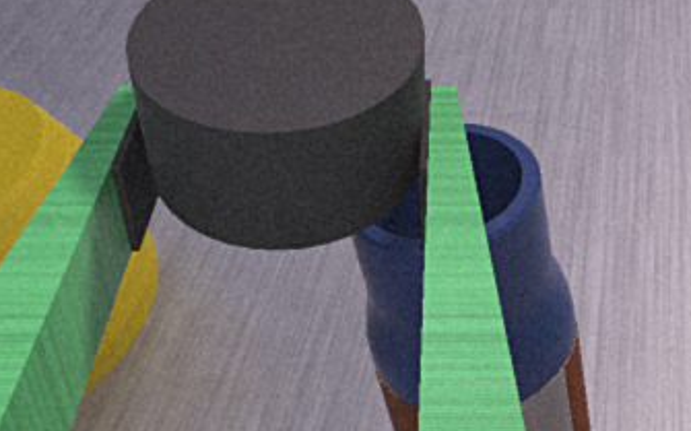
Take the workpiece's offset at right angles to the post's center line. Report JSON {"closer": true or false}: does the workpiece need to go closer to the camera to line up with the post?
{"closer": false}
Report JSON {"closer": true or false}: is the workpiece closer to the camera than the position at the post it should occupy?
{"closer": true}
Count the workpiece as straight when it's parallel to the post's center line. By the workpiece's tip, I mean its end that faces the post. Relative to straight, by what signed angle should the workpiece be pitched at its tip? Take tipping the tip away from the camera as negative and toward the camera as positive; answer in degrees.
+7°
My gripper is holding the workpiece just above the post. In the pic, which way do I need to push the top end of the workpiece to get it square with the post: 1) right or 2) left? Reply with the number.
2
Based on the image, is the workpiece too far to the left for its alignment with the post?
Yes
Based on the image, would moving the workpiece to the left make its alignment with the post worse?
Yes
